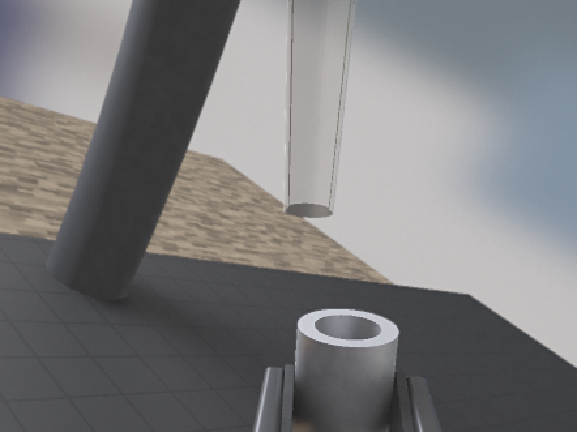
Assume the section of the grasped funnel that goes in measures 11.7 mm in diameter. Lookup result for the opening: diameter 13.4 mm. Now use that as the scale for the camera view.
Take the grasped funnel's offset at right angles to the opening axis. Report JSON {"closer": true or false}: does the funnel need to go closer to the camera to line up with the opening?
{"closer": false}
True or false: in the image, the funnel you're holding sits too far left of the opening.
True
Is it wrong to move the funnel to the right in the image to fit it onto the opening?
No
